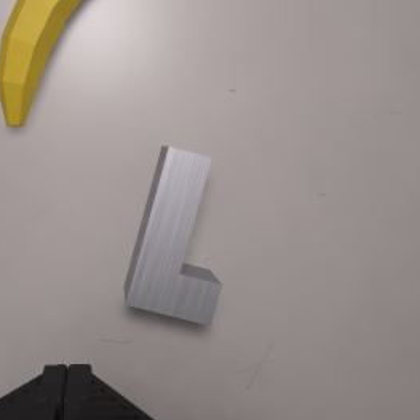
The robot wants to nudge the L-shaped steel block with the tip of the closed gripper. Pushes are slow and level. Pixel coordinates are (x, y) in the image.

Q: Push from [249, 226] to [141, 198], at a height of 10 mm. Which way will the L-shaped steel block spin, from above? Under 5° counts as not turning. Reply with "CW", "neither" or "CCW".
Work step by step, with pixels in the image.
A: In the image, it goes mostly left.
The center of mass is at [170, 241].
The push's line passes above the center of mass.
Pushing left, above the center of mass, turns it counterclockwise.
Answer: CCW
